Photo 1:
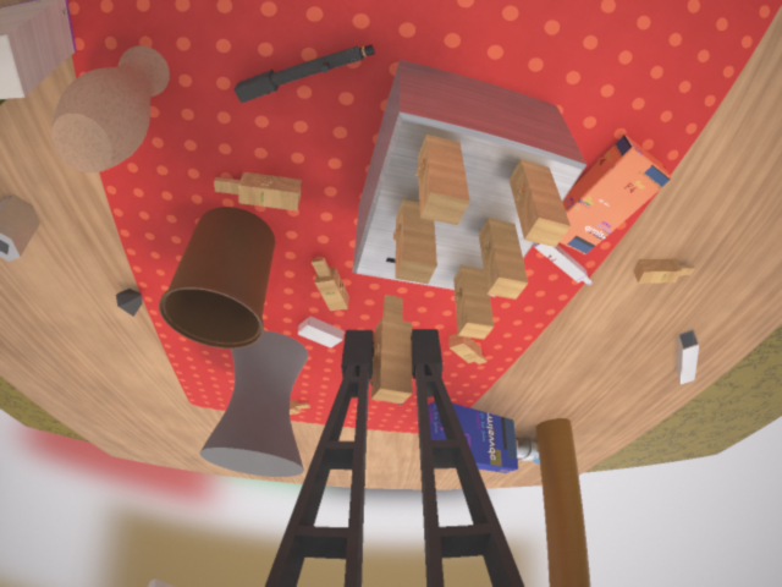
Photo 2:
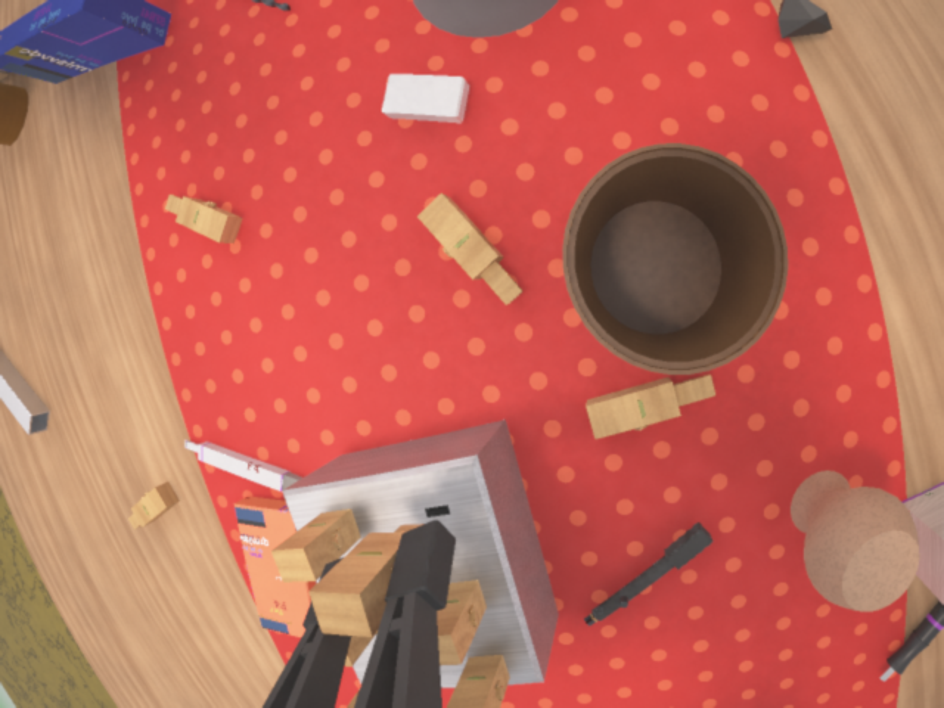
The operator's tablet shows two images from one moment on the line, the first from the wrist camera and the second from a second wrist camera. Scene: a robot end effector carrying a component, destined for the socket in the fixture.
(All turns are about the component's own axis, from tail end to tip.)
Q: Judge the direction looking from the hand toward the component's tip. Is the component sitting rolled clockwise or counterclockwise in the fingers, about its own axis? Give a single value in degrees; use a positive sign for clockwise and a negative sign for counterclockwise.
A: 20
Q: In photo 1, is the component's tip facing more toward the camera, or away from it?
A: Away
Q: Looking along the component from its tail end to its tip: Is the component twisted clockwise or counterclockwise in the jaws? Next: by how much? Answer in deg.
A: 20° clockwise
